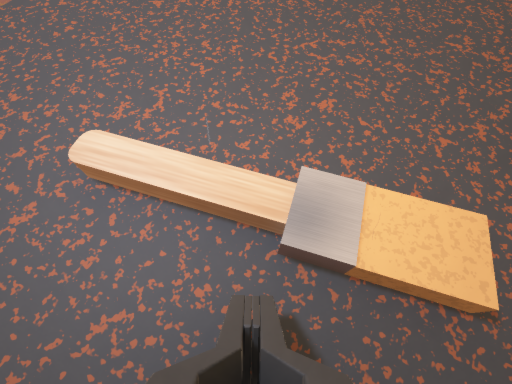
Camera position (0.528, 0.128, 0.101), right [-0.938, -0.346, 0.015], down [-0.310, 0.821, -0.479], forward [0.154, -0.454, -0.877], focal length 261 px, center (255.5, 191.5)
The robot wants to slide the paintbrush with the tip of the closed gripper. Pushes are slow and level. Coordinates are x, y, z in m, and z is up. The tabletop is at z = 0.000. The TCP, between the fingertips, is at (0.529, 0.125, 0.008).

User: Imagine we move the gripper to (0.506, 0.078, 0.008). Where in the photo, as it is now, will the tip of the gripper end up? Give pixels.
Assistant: (350, 218)

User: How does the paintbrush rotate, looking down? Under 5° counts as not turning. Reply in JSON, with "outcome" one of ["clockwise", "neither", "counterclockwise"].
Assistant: {"outcome": "counterclockwise"}

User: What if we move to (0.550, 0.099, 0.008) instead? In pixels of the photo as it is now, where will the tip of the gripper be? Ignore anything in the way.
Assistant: (222, 229)

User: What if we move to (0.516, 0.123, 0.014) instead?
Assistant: (295, 334)
